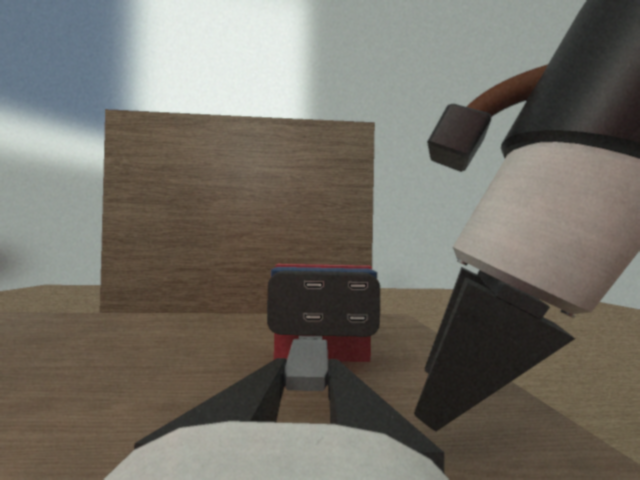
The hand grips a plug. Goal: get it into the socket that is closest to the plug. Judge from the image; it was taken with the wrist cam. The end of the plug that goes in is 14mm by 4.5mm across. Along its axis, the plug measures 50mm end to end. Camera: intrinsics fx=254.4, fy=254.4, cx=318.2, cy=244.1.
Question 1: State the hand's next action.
It's lined up and straight, so push it straight in.

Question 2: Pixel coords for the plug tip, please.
(310, 339)

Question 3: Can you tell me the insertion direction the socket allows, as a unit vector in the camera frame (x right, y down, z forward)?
[0.01, 0.01, 1.00]

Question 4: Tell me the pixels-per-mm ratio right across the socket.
1.2

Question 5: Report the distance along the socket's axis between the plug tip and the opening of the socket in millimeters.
Hard to tell at this size: roughly 40 to 63 mm. A closer look would settle it.

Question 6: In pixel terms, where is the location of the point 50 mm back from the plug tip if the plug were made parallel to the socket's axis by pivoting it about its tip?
(305, 383)

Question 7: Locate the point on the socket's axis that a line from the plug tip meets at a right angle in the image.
(310, 339)

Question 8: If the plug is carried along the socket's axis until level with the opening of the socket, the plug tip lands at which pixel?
(313, 317)

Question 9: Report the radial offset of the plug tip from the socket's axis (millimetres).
0.1 mm
